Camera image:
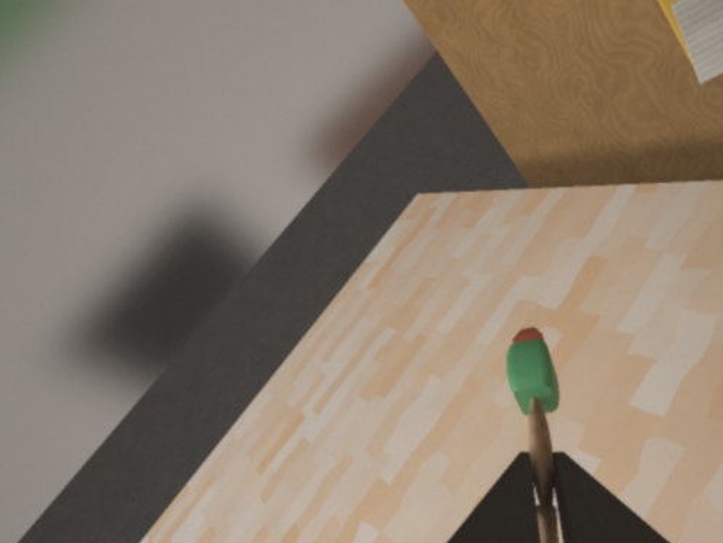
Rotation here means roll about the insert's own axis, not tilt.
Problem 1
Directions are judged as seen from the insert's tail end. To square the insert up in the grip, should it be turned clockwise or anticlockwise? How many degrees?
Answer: 14 degrees clockwise

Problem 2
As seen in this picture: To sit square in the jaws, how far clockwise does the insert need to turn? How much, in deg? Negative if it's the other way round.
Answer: 14
